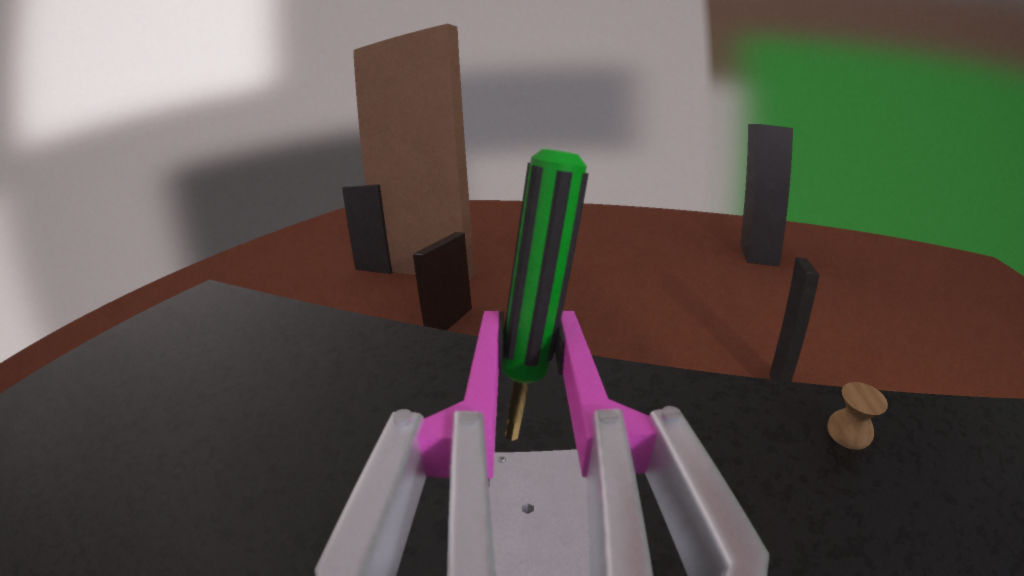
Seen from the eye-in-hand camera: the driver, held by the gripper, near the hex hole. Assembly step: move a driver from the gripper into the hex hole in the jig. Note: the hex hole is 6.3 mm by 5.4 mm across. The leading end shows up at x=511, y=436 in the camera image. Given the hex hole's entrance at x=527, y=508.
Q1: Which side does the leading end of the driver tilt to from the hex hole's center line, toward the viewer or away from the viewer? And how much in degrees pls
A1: 0.4° away

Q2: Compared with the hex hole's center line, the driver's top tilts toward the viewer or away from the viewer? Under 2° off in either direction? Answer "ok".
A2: ok

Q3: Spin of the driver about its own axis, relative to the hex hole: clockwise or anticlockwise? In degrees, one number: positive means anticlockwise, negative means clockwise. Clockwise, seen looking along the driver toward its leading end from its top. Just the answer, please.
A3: 1.0

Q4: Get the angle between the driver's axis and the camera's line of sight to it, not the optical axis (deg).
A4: 47.2

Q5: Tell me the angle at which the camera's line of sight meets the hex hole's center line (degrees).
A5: 36.7

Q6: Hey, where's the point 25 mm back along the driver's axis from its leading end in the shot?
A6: x=520, y=388

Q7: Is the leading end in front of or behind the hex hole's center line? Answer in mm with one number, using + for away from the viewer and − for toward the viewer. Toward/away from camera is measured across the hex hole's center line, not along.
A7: 8.1

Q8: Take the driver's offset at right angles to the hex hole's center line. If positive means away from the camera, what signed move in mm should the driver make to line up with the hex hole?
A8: -8.1 mm

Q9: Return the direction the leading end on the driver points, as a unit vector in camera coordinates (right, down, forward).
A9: [-0.13, 0.92, 0.38]

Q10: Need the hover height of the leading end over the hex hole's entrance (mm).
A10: 39.2

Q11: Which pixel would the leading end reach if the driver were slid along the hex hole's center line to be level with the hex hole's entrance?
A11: x=515, y=495

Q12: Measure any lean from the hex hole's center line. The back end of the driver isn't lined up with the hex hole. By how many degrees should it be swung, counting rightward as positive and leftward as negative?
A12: -10.7°

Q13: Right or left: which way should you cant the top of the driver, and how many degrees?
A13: Left, 10.7 degrees

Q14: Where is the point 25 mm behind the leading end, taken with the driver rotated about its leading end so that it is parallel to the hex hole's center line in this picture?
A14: x=507, y=387
